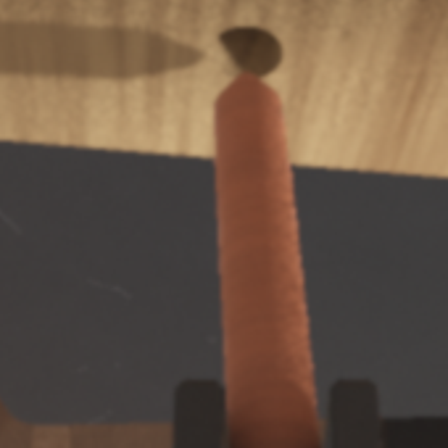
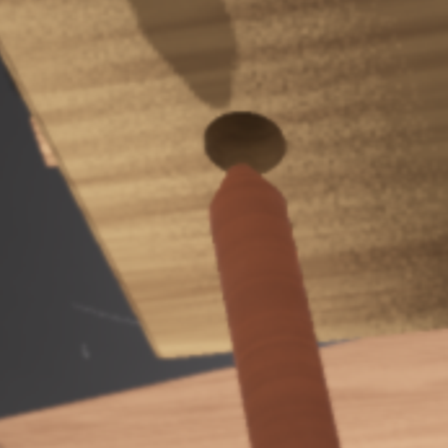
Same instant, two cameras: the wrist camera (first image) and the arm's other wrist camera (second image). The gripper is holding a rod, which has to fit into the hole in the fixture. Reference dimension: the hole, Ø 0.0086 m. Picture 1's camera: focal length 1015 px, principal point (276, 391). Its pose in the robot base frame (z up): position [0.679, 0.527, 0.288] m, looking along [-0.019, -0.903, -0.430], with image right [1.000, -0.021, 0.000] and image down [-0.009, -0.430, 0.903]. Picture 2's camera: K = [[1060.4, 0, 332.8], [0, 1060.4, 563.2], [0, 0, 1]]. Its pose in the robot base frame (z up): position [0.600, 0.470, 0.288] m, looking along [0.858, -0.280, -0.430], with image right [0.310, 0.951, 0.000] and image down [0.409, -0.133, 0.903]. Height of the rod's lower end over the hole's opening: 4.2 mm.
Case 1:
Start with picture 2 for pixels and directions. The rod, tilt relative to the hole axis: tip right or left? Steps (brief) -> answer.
Tip at (240, 175)
30 mm back along its center line: (290, 421)
If it were straight, that would be at (227, 424)
The difference has a component of 62.6 px right
At about 11.13 px/mm, that's 62.6 / 11.13 = 5.6 mm
Its back end leans asin(5.6 / 30) = 11° that way, so its tip points left
=> Left

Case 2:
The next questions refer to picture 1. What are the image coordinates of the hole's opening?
(246, 53)

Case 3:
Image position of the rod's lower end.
(246, 83)

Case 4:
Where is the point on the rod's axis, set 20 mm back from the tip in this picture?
(255, 205)

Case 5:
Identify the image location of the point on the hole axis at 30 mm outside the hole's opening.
(242, 273)

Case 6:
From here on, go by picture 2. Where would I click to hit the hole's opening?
(244, 144)

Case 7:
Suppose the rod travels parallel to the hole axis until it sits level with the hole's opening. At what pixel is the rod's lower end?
(241, 145)

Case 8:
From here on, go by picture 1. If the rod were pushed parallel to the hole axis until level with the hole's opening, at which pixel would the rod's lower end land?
(246, 55)

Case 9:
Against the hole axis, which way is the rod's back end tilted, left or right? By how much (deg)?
4 deg right
